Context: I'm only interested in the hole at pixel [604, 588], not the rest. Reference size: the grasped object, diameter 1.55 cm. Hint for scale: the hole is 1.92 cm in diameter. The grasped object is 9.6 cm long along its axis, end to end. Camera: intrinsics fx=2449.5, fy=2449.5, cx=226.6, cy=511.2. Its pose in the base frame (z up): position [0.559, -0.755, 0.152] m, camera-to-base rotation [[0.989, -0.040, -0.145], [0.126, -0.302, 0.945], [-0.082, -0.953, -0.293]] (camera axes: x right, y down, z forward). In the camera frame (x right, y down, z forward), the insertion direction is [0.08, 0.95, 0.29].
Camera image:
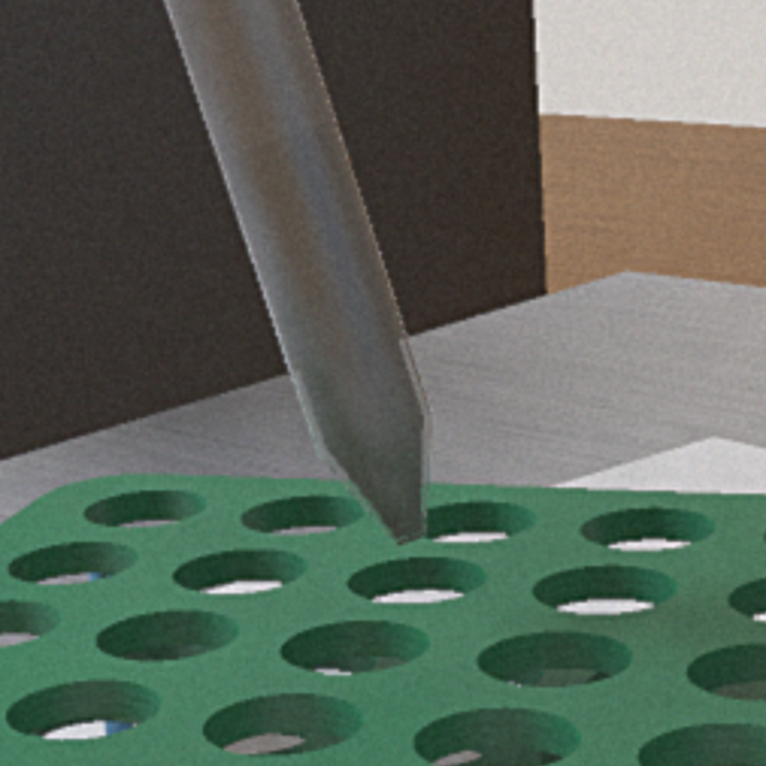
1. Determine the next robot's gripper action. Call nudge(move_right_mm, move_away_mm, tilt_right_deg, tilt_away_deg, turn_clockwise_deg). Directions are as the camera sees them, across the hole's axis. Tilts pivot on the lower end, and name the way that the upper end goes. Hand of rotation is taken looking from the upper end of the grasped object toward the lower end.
nudge(24.8, 9.8, 15, -7, 0)

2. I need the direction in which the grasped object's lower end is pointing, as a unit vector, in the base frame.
[0.26, -0.11, -0.96]

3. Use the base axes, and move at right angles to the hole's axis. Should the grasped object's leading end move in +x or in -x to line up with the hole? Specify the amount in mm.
+x, 24 mm

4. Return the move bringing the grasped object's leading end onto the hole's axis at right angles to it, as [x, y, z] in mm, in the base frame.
[24.5, 10.6, 0.0]

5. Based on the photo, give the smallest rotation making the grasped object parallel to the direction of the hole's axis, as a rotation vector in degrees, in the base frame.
[6, 15, 0]
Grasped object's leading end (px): (410, 539)
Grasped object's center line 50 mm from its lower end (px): (286, 167)
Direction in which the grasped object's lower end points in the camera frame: [0.32, 0.94, 0.14]
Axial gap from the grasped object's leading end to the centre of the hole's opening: 11 mm
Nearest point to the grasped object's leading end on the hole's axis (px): (601, 507)
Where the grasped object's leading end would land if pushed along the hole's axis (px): (415, 622)
